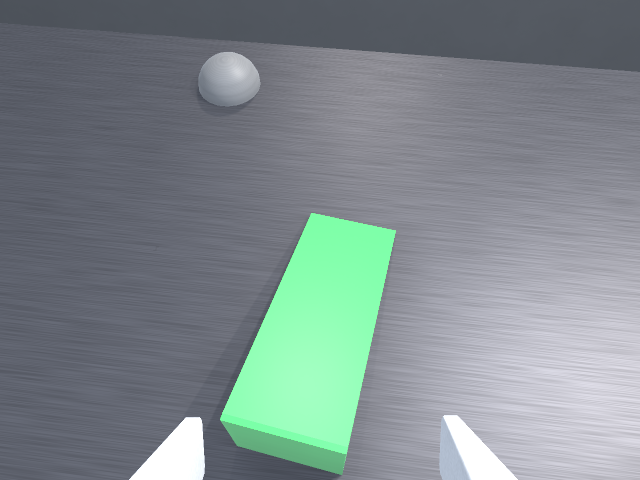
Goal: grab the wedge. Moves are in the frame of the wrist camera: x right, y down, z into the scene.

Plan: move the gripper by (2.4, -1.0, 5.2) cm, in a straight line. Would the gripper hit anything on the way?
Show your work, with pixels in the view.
Path of the gripper's tip: (321, 443) to (388, 359)
Height above the table: 5.1 cm to 1.2 cm
After 1.8 cm, a finger hits the wedge at (240, 424).
Answer: Yes.

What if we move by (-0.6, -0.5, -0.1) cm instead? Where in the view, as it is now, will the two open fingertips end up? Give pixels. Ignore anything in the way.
(180, 424) and (419, 422)

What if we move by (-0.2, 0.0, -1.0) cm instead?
(184, 459) and (439, 458)

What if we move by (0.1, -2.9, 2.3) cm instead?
(222, 320) and (426, 318)

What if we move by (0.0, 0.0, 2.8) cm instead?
(223, 409) and (419, 408)
